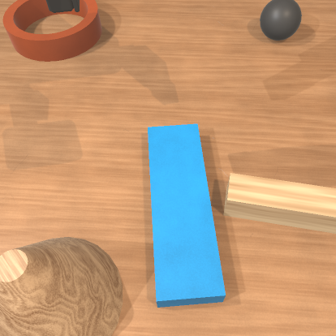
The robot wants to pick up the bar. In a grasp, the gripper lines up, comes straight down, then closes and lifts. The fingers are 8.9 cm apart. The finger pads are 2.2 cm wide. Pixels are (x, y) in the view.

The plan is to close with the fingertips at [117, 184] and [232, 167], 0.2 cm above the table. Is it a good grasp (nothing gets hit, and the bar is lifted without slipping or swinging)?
Yes.
